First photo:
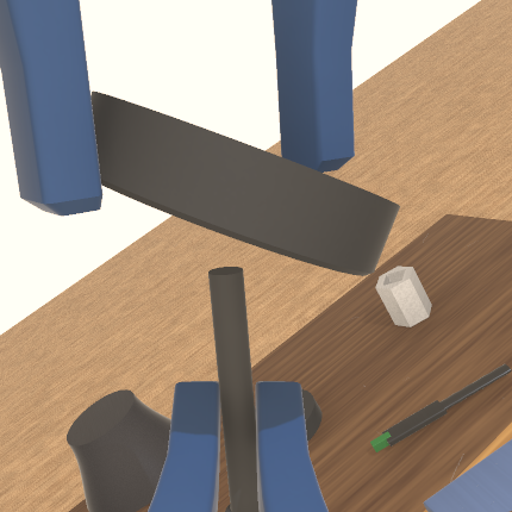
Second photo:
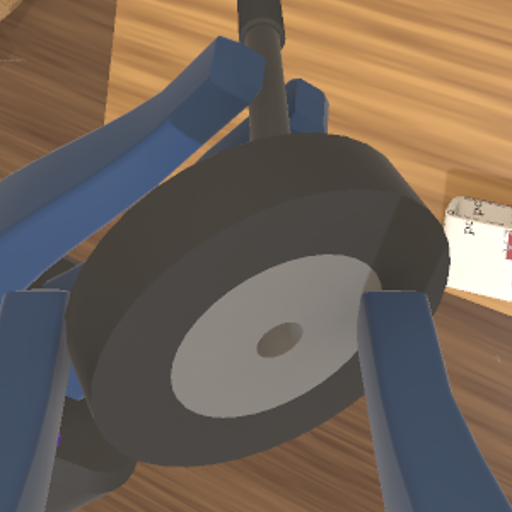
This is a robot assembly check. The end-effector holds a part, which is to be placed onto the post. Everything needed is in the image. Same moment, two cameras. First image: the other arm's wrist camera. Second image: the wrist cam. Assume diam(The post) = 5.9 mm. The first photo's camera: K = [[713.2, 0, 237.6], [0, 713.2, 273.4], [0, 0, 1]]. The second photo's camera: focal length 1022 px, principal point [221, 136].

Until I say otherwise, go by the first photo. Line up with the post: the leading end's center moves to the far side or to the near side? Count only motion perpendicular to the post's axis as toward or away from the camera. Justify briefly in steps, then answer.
The first photo: leading end at [222, 219], post at [225, 270]
The second photo: leading end at [242, 276], post at [274, 185]
Let g be the gap along the axis, d the offset away from the first photo's camera, and s the offset to the right in the first photo
s ≈ 0.2 mm
In the first photo it looks 7.9 mm out along the axis: 0.97 g + 0.23 d = 7.9
In the second photo it looks 11.3 mm out along the axis: 0.56 g - 0.65 d + 0.52 s = 11.3
Solving: g = 10.2 mm, d = -8.5 mm
So: far side

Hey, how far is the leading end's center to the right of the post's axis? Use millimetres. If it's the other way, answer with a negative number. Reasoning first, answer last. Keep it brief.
Leading end at [222, 219], post at [225, 270]
Gap along the axis ≈ 10.2 mm
Pushed straight on, it lands at [228, 283]
Its miss has a component of 1.4 px right
Scale that way ≈ 6.19 px/mm
Offset = 1.4 / 6.19 = 0.2 mm
So: 0.2

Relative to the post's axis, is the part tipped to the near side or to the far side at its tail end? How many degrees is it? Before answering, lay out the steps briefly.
If it were straight, the part would be seen about 81° from end-on
It's seen about 86° from end-on
Its tail end leans 86 - 81 = 5° to the far side, so its leading end points to the near side
So: 5° to the far side

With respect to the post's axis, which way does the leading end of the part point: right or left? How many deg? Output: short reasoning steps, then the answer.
Leading end at [222, 219]
10 mm back along its center line: [245, 156]
If it were straight, that would be at [216, 152]
The difference has a component of 28.3 px right
At about 6.68 px/mm, that's 28.3 / 6.68 = 4.2 mm
Its tail end leans asin(4.2 / 10) = 25° that way, so its leading end points left
So: 25° left

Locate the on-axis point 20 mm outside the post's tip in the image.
[214, 150]

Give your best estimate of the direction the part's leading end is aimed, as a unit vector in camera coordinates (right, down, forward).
[-0.35, 0.93, 0.14]

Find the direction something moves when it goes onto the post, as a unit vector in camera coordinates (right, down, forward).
[0.08, 0.97, 0.24]

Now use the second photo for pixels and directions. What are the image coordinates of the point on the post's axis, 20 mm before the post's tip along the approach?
[282, 281]

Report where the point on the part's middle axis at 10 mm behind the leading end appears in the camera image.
[276, 334]

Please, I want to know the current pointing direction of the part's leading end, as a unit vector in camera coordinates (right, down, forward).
[-0.40, -0.61, 0.68]

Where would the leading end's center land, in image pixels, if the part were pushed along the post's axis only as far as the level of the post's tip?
[241, 229]
